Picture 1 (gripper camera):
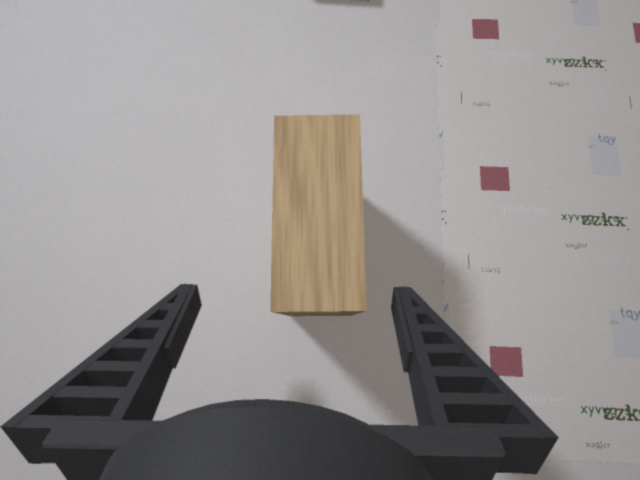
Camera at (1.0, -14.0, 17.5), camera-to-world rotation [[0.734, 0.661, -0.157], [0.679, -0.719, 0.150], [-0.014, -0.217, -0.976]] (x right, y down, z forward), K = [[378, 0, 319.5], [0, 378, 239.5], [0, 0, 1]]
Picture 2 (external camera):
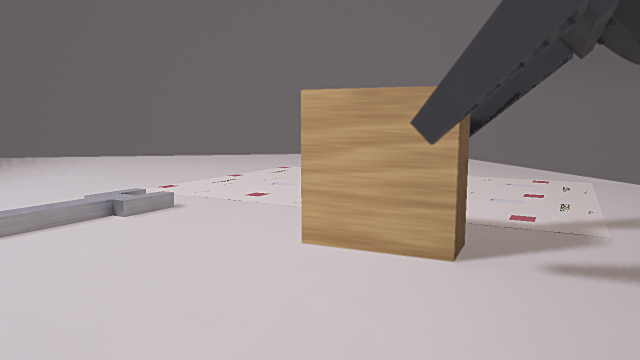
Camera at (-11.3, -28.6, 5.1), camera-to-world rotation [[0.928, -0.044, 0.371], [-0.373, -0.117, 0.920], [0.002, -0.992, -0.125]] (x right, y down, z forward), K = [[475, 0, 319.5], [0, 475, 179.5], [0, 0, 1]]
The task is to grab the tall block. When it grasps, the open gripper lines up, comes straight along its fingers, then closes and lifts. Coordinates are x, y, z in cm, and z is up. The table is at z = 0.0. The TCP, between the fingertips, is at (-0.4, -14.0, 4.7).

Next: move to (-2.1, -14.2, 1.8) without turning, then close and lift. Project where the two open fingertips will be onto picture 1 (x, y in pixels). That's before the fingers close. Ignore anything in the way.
(190, 276) and (343, 278)

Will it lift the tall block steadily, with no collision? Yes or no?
No

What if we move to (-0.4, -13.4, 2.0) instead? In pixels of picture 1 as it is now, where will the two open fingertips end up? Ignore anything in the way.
(231, 290) and (388, 292)

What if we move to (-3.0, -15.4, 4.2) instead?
(124, 275) and (305, 278)

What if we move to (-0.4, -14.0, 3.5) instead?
(210, 297) and (386, 299)
